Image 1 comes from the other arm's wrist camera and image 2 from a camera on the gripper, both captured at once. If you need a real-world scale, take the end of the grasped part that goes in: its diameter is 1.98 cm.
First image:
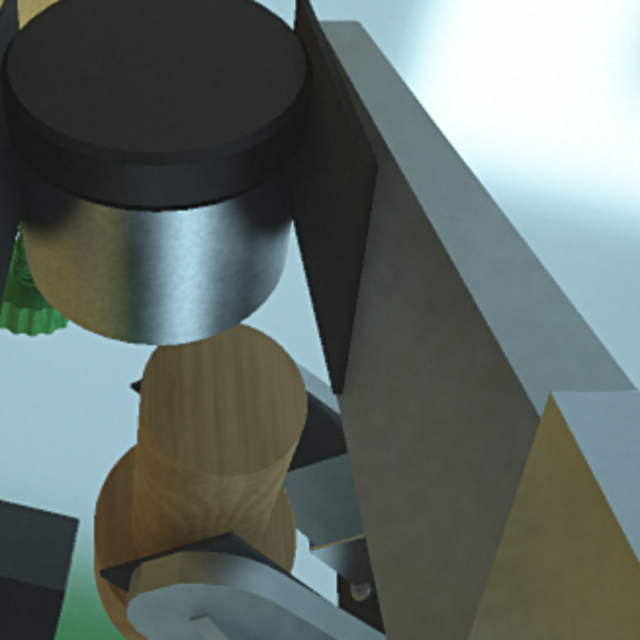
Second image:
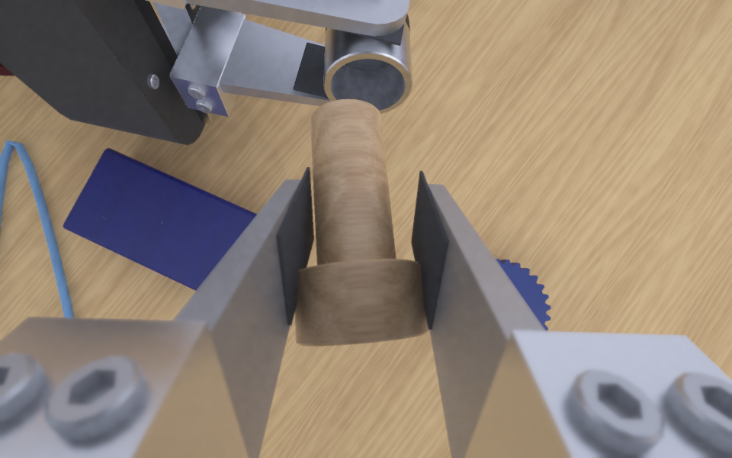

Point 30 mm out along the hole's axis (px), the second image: (368, 172)
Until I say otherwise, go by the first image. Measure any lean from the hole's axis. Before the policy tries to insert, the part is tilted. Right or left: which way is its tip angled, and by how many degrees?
Right, 3 degrees
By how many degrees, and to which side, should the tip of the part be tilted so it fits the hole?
3° to the left
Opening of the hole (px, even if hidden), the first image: (156, 239)
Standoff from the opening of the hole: 18.8 mm
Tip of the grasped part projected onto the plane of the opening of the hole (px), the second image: (347, 67)
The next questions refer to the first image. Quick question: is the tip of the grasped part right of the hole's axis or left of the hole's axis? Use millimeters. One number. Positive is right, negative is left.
8.4
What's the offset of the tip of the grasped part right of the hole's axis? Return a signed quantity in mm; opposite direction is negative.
8.4
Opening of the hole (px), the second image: (367, 88)
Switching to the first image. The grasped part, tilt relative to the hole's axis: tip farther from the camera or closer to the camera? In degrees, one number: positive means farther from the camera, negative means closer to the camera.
-5
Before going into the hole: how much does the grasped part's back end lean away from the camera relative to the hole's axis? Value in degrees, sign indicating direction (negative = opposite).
5
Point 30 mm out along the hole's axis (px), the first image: (156, 391)
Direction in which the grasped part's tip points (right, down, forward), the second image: [-0.08, -0.97, 0.24]
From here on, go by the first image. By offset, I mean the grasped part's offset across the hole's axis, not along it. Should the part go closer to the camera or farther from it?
Farther
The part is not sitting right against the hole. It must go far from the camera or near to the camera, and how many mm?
Far from the camera, by 6.8 mm.
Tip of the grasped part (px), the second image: (346, 121)
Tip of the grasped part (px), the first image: (223, 392)
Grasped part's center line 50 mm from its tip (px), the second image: (360, 303)
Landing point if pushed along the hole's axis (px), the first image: (233, 291)
